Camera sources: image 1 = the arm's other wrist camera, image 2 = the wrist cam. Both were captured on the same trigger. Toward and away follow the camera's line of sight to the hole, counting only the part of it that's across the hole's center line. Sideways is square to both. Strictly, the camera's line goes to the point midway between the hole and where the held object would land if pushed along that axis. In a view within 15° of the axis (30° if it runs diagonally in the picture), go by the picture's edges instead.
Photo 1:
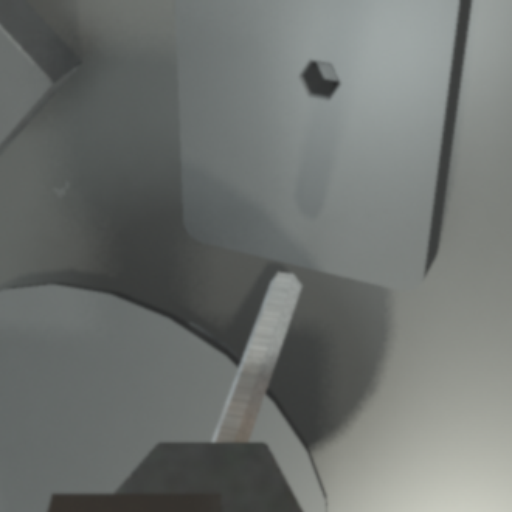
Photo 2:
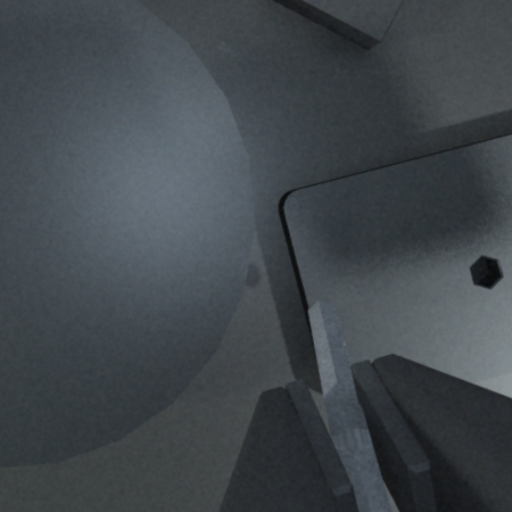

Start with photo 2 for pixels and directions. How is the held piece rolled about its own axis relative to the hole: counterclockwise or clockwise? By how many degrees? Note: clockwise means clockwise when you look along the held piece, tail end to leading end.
Counterclockwise, 2°
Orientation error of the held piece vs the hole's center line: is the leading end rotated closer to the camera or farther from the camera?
Farther
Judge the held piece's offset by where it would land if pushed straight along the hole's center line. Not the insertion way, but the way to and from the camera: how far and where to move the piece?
24.0 mm farther from the camera
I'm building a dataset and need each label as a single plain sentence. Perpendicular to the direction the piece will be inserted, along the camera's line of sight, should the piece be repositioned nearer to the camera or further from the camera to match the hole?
It should be repositioned further from the camera.
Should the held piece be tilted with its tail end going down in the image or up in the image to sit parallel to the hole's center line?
Up
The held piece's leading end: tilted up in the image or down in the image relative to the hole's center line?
Up
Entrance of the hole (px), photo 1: [319, 80]
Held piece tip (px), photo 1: [287, 282]
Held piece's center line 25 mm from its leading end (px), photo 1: [242, 406]
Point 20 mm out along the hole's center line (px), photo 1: [262, 143]
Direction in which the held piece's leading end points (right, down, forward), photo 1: [0.25, -0.71, 0.65]
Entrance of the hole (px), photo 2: [486, 272]
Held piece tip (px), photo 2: [322, 313]
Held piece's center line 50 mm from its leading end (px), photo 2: [357, 466]
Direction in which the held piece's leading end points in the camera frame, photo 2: [0.13, -0.19, 0.97]
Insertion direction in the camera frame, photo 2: [0.02, -0.02, 1.00]
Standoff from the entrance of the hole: 6.4 mm
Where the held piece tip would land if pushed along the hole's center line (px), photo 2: [315, 307]
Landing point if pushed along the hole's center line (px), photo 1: [302, 260]
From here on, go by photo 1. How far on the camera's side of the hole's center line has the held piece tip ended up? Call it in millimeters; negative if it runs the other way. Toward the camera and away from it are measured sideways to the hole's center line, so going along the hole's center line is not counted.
-25.7
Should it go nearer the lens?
Yes
